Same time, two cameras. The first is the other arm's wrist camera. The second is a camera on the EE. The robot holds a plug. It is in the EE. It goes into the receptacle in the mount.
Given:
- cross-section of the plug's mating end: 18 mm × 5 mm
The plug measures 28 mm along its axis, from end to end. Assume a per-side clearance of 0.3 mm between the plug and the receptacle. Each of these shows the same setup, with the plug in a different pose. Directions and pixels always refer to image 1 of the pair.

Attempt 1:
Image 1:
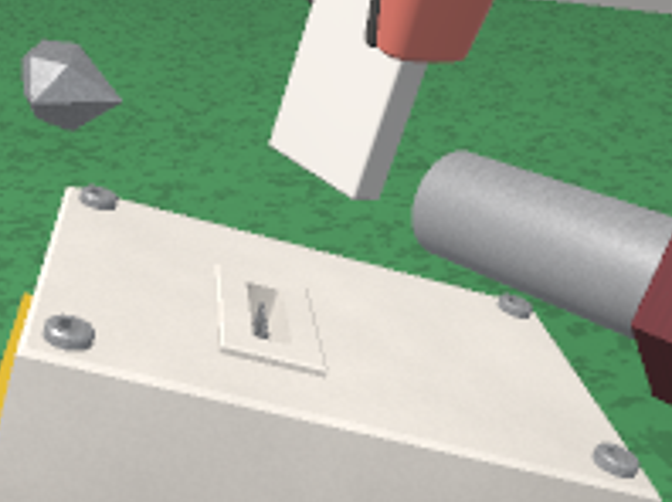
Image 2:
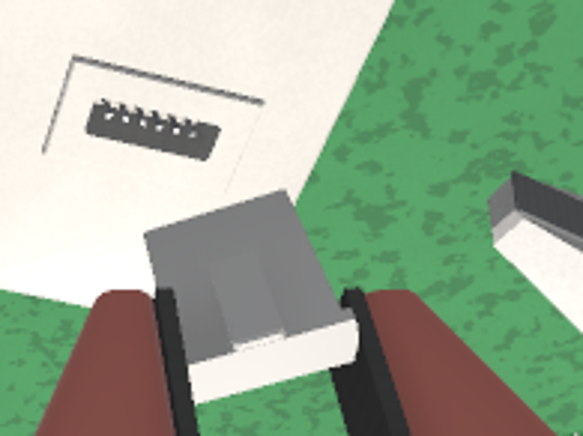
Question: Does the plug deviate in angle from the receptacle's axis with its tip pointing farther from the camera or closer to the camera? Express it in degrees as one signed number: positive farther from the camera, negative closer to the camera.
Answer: 0
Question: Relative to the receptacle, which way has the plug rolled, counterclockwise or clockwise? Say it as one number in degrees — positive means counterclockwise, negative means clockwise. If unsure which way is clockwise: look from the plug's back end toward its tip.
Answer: 34
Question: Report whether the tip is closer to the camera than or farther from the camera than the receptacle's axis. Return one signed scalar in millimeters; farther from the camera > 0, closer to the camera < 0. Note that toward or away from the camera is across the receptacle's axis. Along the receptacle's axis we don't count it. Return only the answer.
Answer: -5.2
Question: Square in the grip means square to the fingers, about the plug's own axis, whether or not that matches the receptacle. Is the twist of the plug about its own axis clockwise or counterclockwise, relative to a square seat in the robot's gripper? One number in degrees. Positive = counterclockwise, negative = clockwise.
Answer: 20
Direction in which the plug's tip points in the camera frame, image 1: [-0.30, 0.88, 0.38]

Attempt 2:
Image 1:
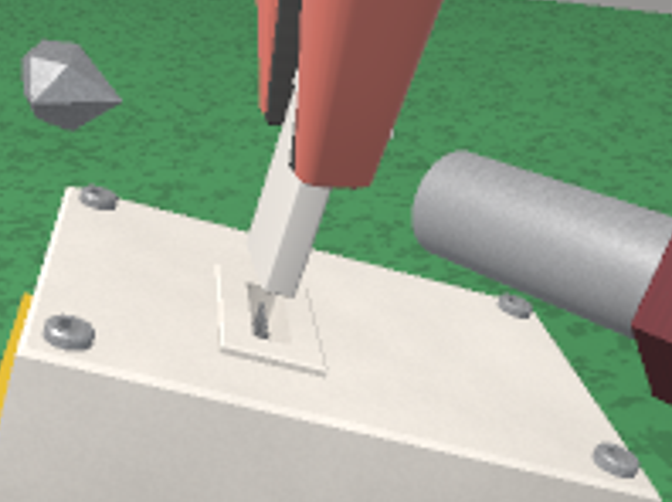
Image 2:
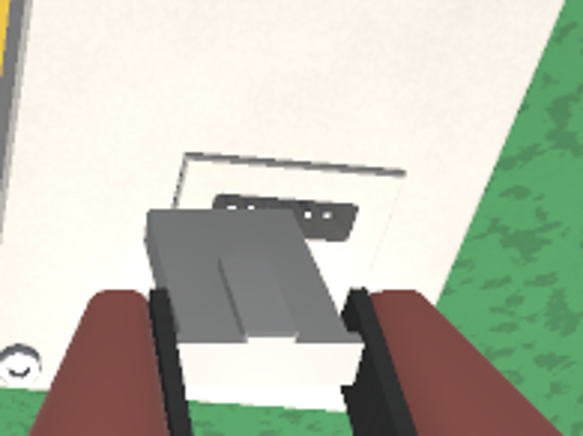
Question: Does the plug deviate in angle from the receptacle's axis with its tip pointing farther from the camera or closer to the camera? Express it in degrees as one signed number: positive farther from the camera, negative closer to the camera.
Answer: 0
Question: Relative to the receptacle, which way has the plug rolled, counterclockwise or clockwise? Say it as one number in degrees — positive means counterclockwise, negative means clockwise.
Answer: 5
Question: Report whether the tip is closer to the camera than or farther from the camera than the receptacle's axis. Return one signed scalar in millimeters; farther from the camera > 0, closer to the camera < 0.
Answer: 8.7
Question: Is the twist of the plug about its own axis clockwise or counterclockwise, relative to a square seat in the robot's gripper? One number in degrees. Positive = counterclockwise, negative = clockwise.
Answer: 0
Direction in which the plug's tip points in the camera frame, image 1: [-0.30, 0.88, 0.38]
